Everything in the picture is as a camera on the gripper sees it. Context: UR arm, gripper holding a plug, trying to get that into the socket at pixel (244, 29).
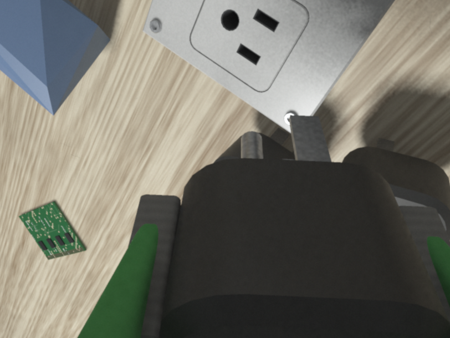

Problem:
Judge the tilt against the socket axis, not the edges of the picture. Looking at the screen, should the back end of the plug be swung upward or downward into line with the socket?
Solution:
upward
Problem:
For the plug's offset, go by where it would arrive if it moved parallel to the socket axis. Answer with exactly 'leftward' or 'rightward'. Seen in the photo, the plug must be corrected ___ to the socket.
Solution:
leftward
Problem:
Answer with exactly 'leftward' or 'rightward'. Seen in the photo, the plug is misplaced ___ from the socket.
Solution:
rightward
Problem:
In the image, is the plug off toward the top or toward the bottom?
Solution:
Bottom
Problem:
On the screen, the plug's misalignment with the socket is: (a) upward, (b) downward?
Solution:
(b) downward
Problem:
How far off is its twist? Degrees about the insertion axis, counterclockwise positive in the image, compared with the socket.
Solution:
+22
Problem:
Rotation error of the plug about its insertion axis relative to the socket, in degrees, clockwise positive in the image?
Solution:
-22
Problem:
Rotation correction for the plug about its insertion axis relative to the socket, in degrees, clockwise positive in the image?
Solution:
+22
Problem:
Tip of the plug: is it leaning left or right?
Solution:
Left.
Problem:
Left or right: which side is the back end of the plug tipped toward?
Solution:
Right
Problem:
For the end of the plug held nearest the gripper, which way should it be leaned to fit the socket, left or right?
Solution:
left
